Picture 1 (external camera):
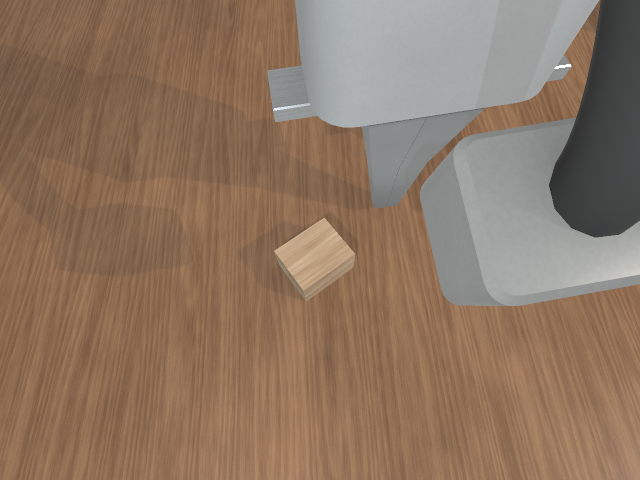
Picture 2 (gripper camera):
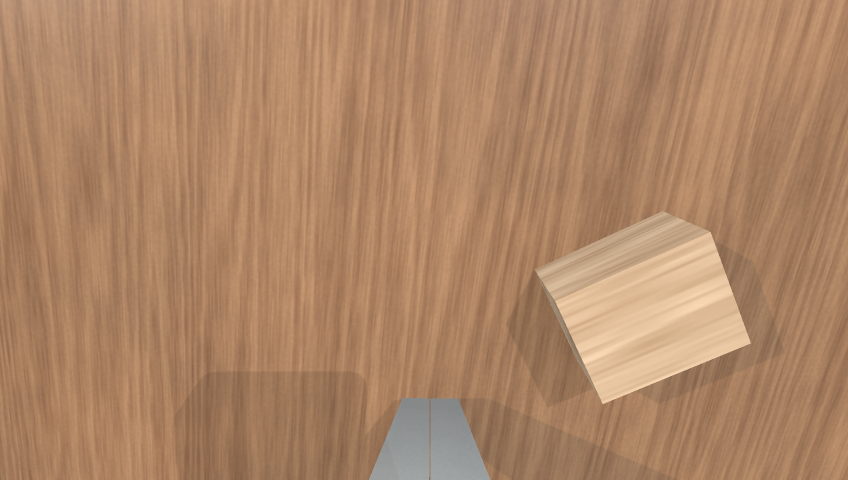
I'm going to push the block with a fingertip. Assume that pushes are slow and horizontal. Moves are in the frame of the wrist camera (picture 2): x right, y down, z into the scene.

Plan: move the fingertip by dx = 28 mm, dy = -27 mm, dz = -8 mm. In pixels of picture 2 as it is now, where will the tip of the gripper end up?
(562, 296)

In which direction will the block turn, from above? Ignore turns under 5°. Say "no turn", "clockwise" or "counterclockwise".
clockwise

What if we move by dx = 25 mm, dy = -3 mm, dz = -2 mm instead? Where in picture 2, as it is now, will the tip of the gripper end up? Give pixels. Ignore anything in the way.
(540, 402)
